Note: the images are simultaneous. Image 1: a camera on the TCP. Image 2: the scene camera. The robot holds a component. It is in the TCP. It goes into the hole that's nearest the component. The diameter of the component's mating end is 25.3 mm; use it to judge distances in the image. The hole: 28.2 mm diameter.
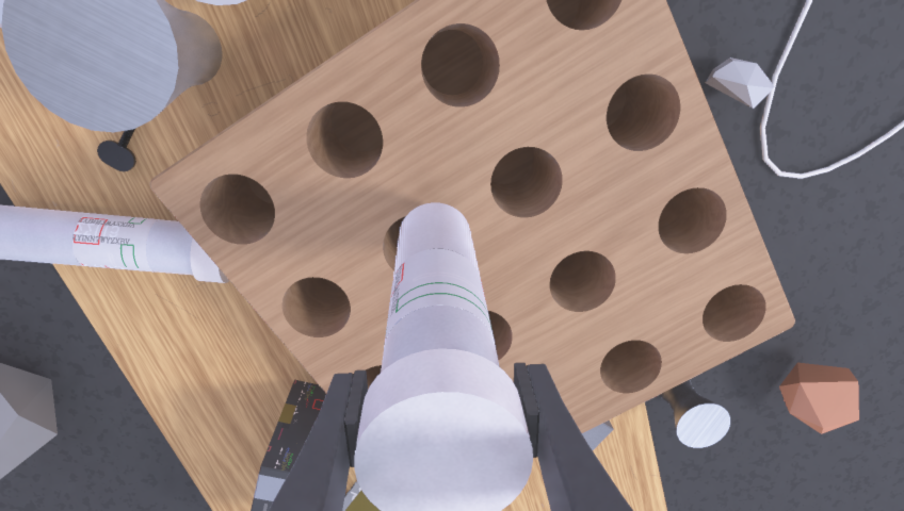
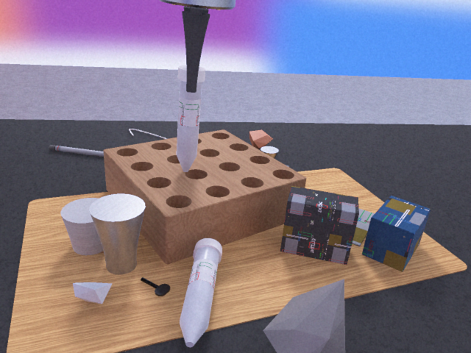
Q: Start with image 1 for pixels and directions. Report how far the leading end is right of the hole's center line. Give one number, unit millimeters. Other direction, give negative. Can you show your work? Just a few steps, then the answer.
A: Leading end at (434, 215), hole at (417, 247)
Gap along the axis ≈ 0.4 mm
Pushed straight in, it lands at (434, 215)
Its miss has a component of 16.8 px right
Scale that way ≈ 2.52 px/mm
Offset = 16.8 / 2.52 = 6.7 mm
Final answer: 6.7

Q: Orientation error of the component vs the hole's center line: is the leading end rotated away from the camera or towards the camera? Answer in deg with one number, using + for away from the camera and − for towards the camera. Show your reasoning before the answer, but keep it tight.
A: If it were straight, the component would be seen about 17° from end-on
It's seen about 19° from end-on
Its tail end leans 19 - 17 = 2° away from the camera, so its leading end points towards the camera
Final answer: -2

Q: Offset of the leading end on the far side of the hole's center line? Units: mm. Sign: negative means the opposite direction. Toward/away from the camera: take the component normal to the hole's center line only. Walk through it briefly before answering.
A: Image 1: leading end at (434, 215), hole at (417, 247)
Image 2: leading end at (185, 171), hole at (196, 174)
Let g be the gap along the axis, d the offset away from image 1's camera, and s the offset to the right in image 1
s ≈ 6.7 mm
In image 1 it looks -12.7 mm out along the axis: 0.35 g + 0.94 d - 0.04 s = -12.7
In image 2 it looks 3.5 mm out along the axis: 0.9 g - 0.01 d + 0.44 s = 3.5
Solving: g = 0.5 mm, d = -13.4 mm
Final answer: -13.4
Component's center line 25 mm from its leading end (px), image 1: (435, 239)
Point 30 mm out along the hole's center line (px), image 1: (417, 277)
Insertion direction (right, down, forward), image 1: [-0.05, -0.36, 0.93]
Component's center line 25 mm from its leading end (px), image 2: (186, 152)
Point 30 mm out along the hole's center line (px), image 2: (196, 151)
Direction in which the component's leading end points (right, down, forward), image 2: [-0.11, 0.89, 0.45]
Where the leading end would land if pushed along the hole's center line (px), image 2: (185, 171)
